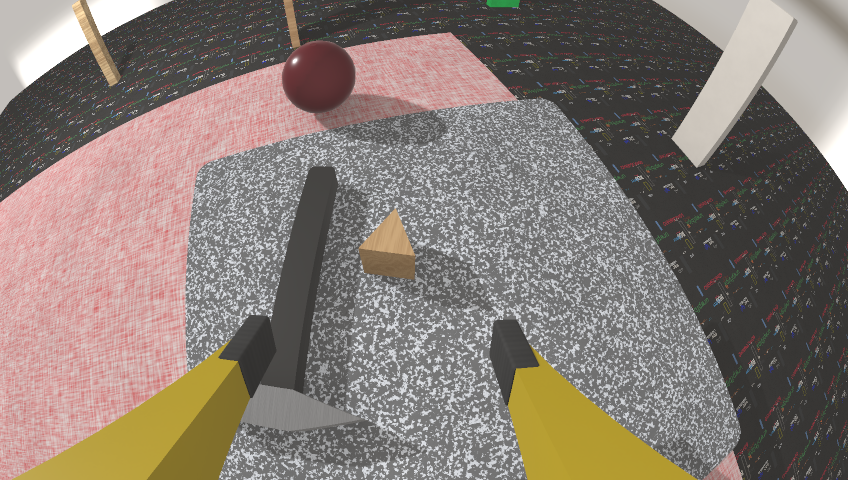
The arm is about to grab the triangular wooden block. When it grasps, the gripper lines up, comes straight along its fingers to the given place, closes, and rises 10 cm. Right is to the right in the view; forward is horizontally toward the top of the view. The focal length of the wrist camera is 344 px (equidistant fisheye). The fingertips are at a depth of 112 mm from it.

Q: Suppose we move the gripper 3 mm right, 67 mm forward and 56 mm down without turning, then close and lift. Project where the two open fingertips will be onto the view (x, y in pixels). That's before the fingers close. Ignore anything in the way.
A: [333, 250] and [465, 251]

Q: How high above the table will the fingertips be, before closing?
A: 19 mm

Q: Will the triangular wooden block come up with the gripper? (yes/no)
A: yes
